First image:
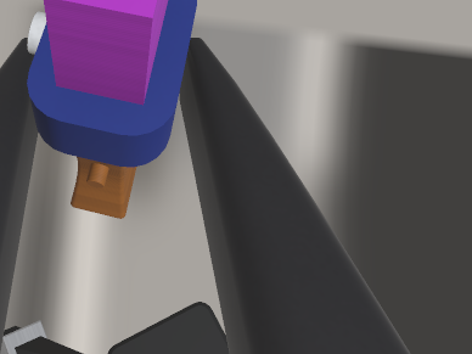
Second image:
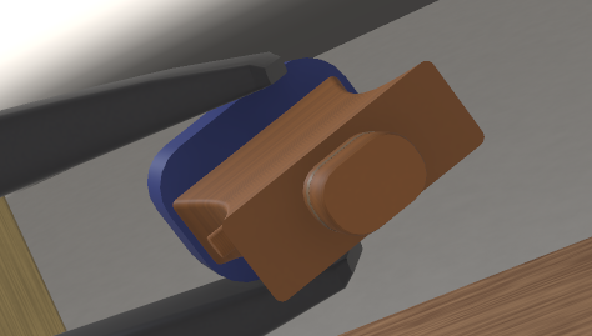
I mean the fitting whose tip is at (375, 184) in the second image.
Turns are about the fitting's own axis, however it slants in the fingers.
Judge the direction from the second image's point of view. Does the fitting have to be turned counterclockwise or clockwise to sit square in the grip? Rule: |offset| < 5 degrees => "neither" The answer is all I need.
clockwise
